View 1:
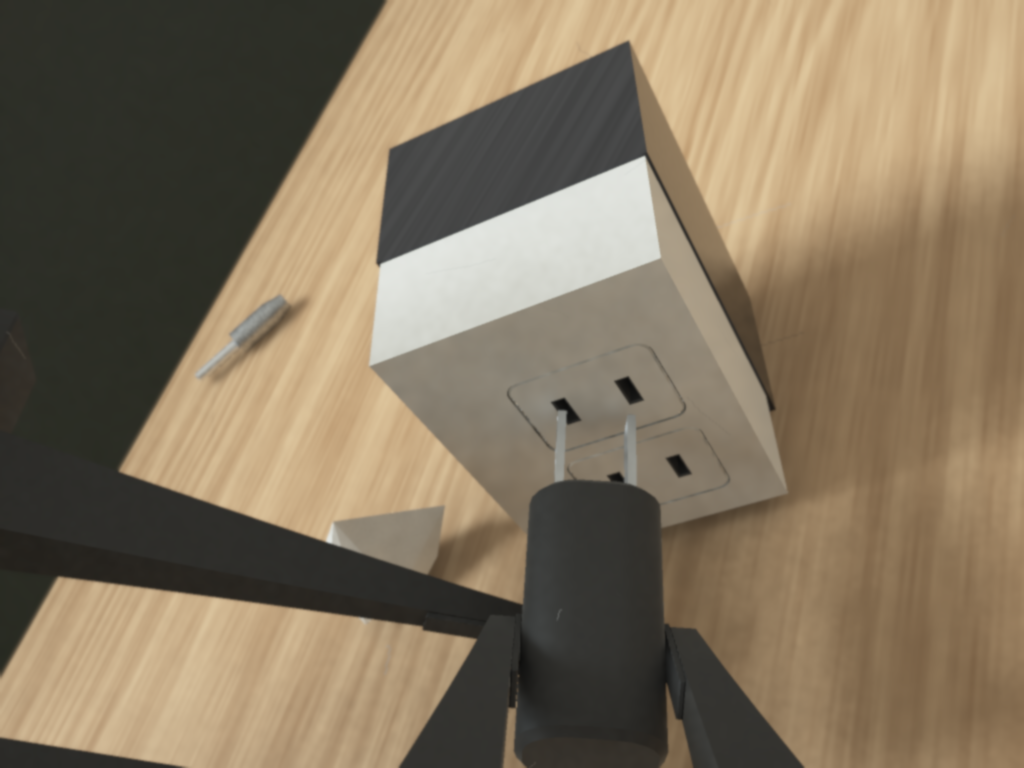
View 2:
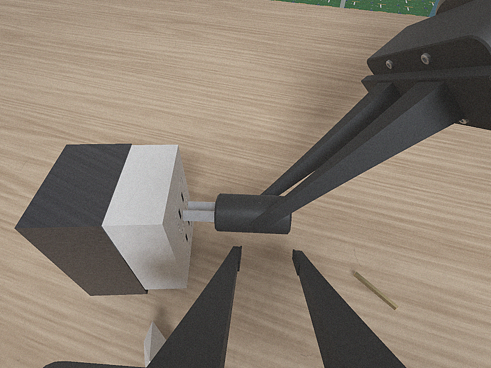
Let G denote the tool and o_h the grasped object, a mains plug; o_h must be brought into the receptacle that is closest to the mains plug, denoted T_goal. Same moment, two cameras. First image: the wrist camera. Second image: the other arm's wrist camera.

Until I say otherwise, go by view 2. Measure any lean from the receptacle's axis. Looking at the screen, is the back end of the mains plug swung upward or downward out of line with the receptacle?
downward
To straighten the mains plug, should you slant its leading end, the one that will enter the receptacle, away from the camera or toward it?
toward
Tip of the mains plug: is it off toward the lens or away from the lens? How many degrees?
Away from the lens, 3°
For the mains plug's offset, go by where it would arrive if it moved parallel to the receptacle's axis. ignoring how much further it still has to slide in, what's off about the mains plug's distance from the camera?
it's too far
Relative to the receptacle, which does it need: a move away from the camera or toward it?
toward
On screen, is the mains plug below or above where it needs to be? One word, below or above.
below
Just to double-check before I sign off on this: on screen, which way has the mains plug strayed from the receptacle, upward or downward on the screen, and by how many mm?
Downward, 3.0 mm
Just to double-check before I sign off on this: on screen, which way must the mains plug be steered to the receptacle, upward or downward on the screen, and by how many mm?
Upward, 3.0 mm
